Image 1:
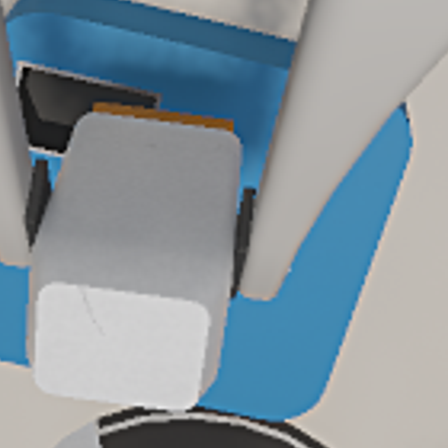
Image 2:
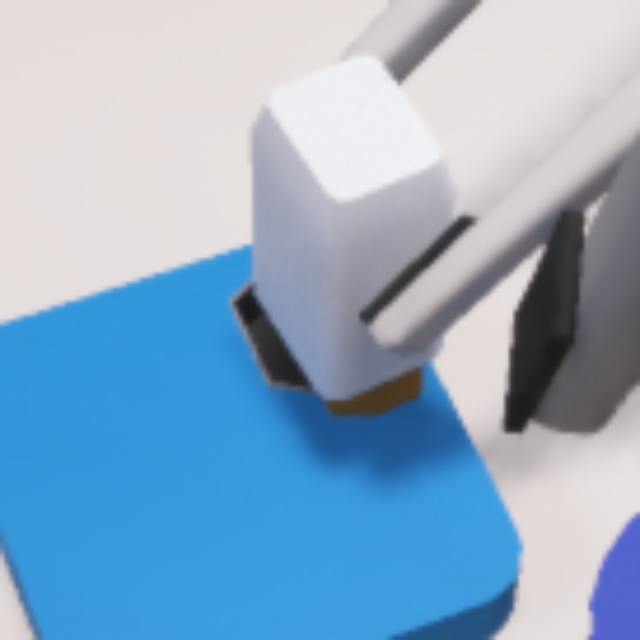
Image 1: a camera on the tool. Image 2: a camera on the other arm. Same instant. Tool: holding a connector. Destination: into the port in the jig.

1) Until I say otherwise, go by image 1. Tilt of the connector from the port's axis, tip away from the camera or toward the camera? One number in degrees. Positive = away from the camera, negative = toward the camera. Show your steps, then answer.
If it were straight, the connector would be seen about 27° from end-on
It's seen about 27° from end-on
Its back end leans 27 - 27 = 0°
=> 0
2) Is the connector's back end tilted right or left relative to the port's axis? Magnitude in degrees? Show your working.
Tip at x=160, y=147
30 mm back along its center line: x=135, y=266
If it were straight, that would be at x=135, y=266
The difference has a component of 0.3 px right
At about 8.93 px/mm, that's 0.3 / 8.93 = 0.0 mm
Its back end leans asin(0.0 / 30) = 0° that way
=> 0 deg
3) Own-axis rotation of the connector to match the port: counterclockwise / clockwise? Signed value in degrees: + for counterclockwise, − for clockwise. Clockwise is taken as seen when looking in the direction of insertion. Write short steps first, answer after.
Across its tip, its midline runs from x=92, y=138 to x=228, y=157
Matched to the port, that would run from x=93, y=131 to x=227, y=163
So it's rolled about 6° counterclockwise
=> -6
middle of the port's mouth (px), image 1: x=81, y=119
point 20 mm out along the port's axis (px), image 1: x=57, y=186
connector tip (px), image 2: x=346, y=360
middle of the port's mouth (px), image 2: x=294, y=328
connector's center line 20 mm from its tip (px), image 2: x=349, y=265
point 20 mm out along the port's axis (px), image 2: x=295, y=235
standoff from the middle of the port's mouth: 7.4 mm
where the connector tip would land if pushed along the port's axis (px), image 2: x=344, y=392
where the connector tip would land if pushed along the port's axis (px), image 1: x=165, y=124
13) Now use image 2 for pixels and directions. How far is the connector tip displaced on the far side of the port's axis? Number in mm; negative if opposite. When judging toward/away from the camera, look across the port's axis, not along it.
-9.7
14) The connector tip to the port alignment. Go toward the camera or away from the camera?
away
